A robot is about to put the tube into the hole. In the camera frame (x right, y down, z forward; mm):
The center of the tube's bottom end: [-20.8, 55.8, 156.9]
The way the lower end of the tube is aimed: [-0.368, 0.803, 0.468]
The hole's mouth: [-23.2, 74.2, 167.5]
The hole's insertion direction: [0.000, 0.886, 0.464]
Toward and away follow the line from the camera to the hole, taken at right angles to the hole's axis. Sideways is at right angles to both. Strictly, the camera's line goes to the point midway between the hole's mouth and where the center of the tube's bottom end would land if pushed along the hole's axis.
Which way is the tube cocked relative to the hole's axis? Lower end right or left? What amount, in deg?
Left, 21 degrees

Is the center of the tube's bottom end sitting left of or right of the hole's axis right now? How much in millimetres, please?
Right, 2.2 mm

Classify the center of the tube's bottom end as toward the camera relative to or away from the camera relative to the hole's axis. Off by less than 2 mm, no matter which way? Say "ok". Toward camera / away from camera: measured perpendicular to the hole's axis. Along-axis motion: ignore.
ok

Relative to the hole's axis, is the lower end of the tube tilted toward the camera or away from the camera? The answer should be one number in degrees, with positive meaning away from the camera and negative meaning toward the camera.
7
